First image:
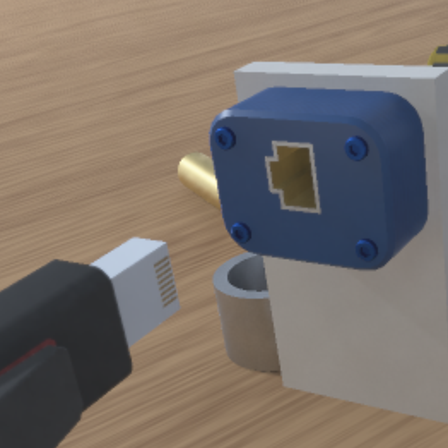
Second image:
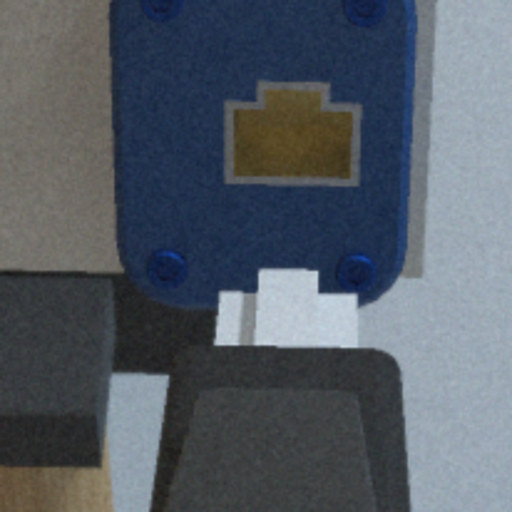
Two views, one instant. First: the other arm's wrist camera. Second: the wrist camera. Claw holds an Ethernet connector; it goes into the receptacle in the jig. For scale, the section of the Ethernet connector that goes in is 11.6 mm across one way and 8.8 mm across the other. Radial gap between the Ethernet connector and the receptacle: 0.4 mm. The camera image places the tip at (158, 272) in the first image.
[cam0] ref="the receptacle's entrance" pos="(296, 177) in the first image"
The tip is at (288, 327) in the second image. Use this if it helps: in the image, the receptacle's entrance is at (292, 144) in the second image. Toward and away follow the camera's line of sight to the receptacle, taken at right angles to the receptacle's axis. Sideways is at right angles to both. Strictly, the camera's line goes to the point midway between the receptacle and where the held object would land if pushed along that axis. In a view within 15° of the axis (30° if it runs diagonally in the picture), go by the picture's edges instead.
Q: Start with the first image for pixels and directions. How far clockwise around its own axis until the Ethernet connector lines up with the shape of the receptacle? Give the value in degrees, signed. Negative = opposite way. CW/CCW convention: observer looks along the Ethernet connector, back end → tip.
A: 0

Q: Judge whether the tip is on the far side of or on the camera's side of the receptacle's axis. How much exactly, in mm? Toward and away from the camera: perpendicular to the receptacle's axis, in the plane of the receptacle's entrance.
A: 0.3 mm to the camera's side

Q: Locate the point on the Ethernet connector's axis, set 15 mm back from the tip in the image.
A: (93, 317)

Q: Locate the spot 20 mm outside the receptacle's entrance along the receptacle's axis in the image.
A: (238, 217)

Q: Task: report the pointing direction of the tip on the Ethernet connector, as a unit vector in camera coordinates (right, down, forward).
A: [0.48, -0.46, 0.75]

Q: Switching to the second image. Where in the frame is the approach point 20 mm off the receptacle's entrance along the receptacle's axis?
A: (289, 219)

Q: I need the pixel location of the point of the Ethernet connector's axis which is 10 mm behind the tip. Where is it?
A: (286, 381)

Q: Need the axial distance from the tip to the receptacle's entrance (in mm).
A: 42.9

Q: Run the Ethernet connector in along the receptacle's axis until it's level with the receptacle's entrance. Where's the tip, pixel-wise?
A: (294, 146)

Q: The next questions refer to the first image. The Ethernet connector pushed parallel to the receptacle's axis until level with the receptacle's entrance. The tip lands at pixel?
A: (297, 176)
